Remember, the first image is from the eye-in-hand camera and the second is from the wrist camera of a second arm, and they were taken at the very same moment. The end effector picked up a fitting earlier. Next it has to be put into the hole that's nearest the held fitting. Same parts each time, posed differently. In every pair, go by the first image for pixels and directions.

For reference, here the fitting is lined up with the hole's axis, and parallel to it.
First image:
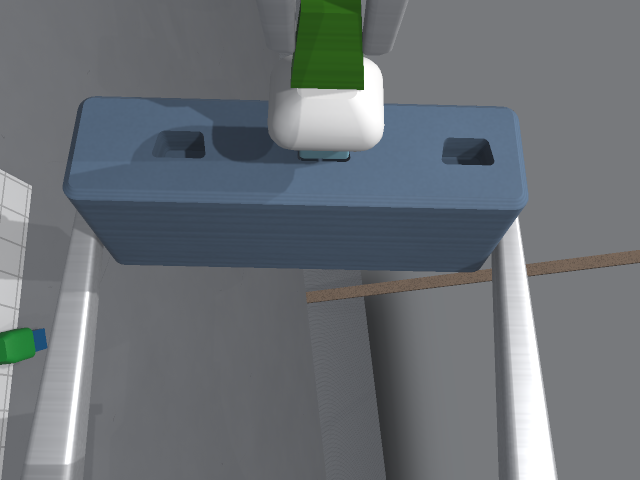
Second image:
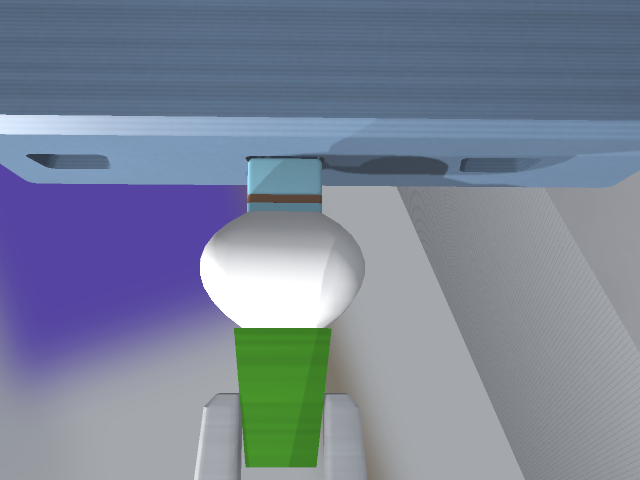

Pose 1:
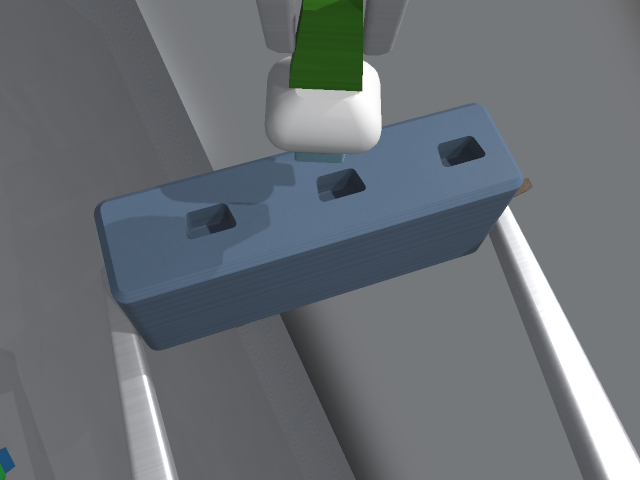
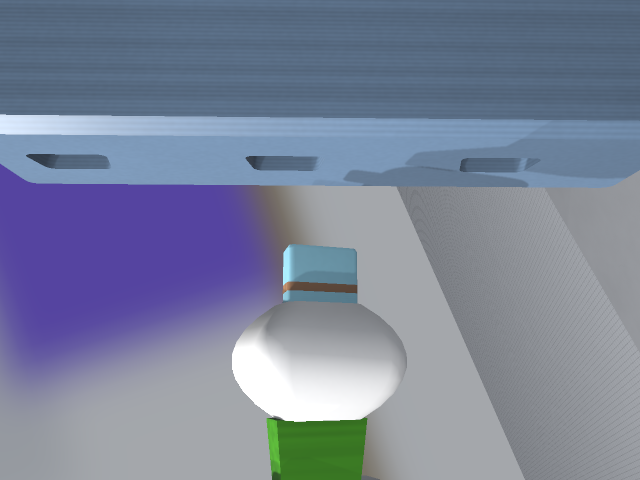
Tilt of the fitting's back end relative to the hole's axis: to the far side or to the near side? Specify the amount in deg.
0°

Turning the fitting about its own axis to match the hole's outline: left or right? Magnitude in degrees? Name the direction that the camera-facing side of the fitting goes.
Right, 20°
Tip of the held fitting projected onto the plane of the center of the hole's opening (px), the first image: [316, 180]
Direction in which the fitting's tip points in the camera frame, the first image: [-0.05, 0.42, 0.91]
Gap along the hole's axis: 10.6 mm
